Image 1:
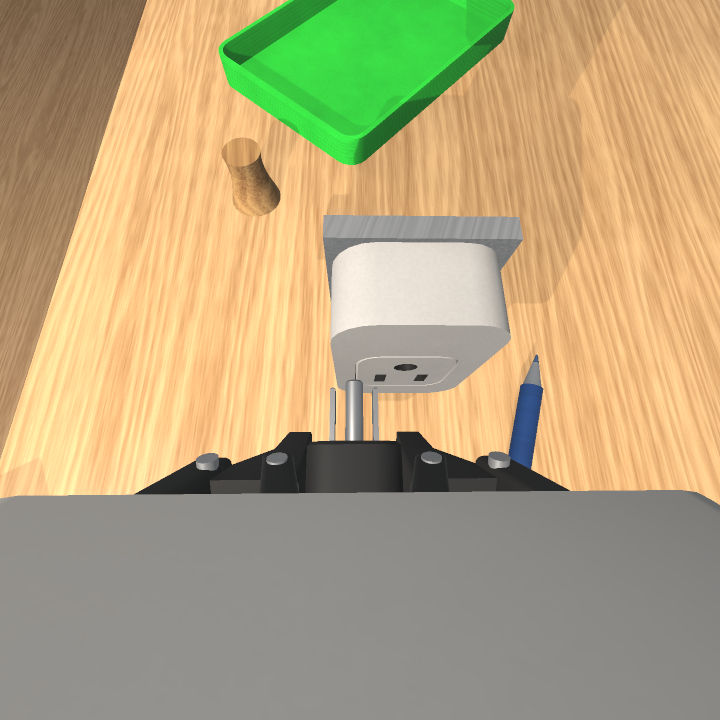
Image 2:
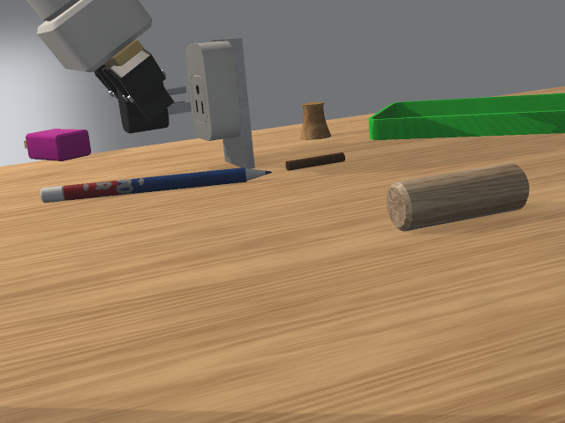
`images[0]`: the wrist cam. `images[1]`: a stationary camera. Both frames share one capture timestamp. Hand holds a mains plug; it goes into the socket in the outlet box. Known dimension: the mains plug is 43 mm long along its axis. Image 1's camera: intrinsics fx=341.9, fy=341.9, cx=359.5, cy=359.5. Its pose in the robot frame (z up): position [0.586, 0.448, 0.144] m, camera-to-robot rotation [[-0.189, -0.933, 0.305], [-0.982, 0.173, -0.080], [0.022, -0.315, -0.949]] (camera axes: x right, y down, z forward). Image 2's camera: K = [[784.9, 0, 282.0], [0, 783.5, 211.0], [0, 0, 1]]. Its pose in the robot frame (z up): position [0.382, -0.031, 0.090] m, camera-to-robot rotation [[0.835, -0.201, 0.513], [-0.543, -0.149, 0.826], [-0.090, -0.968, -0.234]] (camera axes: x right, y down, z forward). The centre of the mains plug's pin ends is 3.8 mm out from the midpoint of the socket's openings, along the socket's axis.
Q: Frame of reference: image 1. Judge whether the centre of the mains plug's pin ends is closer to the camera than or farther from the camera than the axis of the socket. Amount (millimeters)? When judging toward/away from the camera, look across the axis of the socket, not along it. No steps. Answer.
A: 1.3 mm closer

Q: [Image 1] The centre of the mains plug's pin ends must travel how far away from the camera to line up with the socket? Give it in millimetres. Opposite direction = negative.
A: 1.3

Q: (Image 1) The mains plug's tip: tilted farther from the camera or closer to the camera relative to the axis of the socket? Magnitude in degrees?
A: 1° closer

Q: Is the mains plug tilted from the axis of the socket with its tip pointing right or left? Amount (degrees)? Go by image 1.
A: 0°

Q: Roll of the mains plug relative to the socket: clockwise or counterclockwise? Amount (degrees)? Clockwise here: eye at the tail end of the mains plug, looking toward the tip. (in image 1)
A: 0°

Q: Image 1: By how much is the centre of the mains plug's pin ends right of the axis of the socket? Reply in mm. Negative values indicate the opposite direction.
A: -14.4

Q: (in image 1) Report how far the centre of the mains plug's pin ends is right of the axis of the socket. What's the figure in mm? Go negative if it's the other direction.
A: -14.4
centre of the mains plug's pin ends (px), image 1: (354, 385)
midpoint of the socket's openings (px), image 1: (402, 373)
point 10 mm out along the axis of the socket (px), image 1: (404, 406)
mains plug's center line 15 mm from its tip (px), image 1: (354, 438)
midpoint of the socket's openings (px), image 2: (198, 98)
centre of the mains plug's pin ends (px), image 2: (186, 98)
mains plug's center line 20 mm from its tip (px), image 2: (157, 102)
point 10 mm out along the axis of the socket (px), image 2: (183, 100)
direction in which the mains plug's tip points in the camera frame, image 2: [0.92, -0.19, 0.35]
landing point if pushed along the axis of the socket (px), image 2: (192, 97)
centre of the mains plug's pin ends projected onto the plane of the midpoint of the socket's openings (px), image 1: (354, 373)
